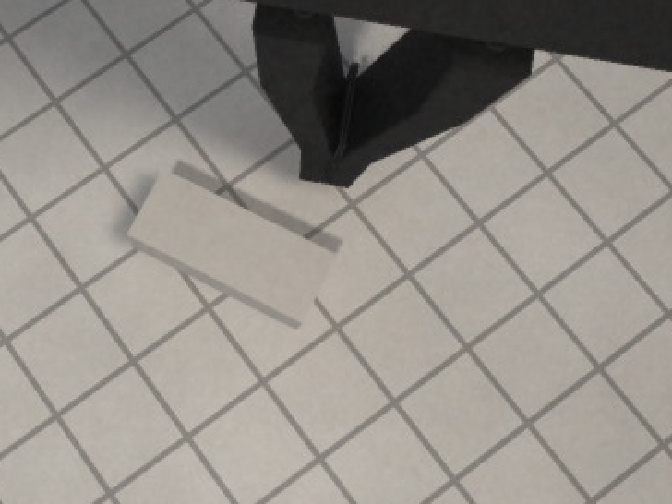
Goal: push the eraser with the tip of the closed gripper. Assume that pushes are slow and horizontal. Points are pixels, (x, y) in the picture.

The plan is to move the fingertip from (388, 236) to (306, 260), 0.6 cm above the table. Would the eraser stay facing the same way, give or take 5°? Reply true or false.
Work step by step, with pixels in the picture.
In the picture, it goes mostly left.
The center of mass is at (230, 250).
The push's line passes below the center of mass.
Pushing left, below the center of mass, turns it clockwise.
Answer: false
